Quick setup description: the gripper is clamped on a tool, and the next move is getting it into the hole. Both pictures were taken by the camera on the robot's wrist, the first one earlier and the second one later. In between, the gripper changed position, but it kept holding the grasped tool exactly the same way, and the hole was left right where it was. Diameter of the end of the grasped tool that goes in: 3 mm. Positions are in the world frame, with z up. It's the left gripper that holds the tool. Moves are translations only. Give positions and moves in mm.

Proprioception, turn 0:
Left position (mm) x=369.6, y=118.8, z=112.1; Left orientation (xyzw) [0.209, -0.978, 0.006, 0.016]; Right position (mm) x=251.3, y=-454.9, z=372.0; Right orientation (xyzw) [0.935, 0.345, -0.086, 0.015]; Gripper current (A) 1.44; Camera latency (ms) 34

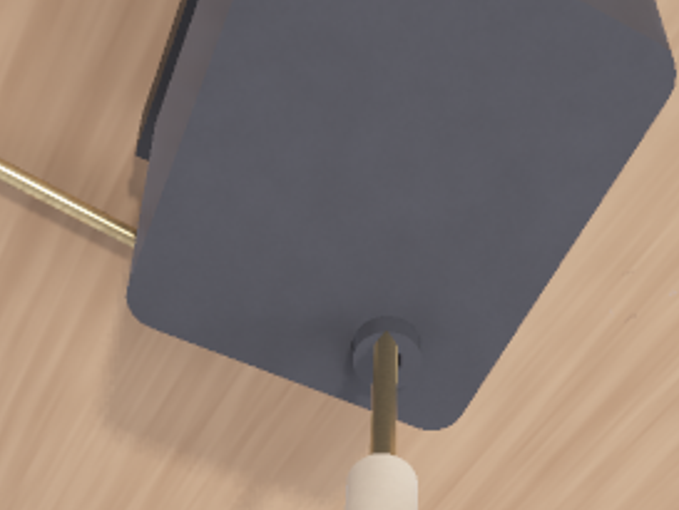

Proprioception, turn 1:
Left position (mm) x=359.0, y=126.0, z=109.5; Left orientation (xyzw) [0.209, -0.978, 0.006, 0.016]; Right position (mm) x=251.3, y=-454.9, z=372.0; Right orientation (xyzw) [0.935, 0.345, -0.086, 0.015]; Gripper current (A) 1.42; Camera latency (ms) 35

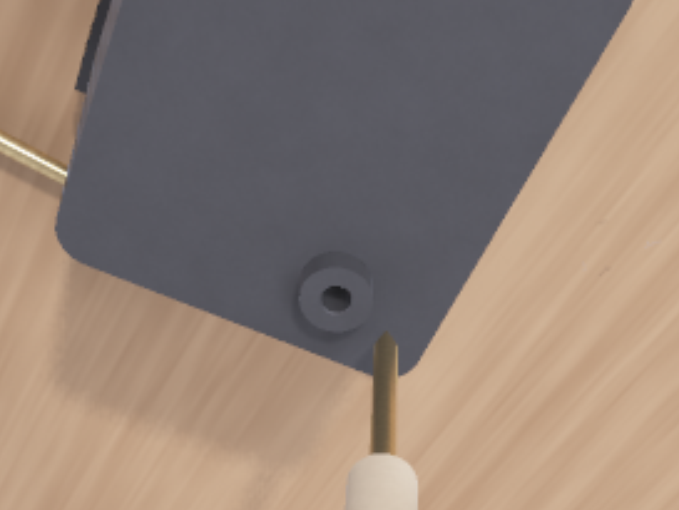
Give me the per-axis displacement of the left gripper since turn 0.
x=-10.6, y=7.2, z=-2.6
